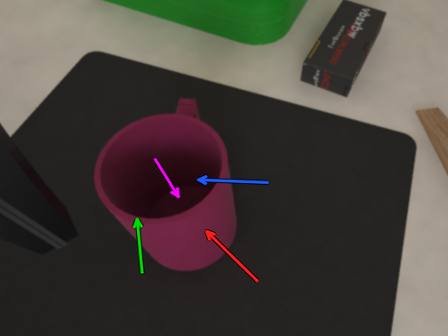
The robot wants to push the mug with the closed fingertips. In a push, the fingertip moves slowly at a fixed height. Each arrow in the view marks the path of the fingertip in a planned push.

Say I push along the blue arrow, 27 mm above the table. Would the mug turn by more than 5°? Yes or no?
Yes
